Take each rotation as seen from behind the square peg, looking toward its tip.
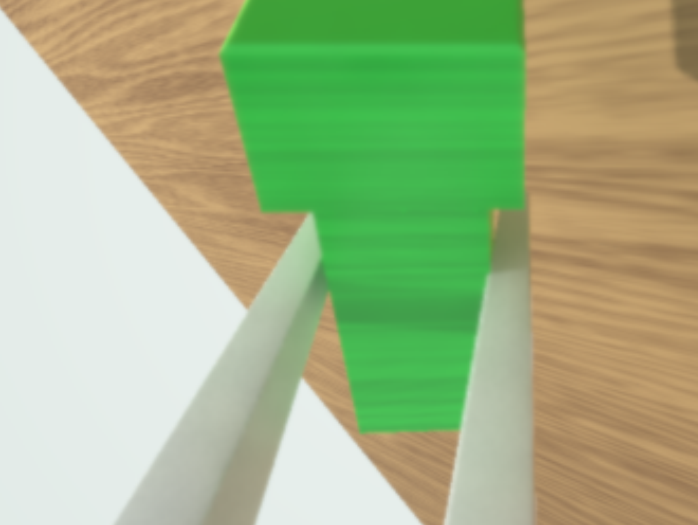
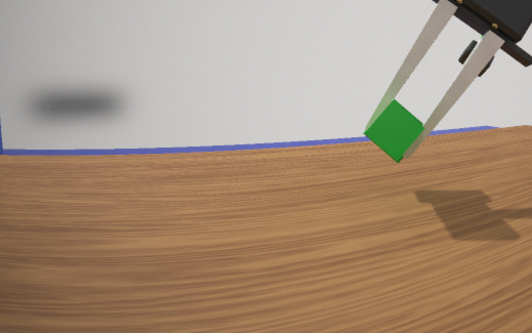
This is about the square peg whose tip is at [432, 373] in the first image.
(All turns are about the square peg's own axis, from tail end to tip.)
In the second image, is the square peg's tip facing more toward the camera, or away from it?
toward
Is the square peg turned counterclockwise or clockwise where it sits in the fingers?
counterclockwise
